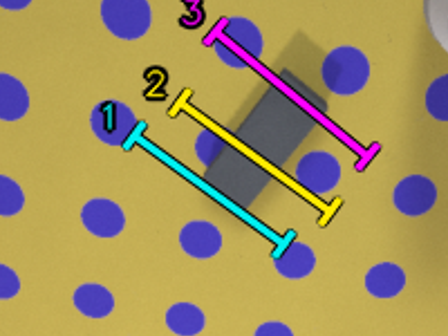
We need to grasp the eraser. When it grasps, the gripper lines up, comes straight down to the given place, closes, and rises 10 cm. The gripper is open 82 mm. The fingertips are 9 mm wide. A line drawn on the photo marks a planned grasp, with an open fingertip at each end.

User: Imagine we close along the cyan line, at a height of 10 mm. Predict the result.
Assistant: It slips out as the fingers close.
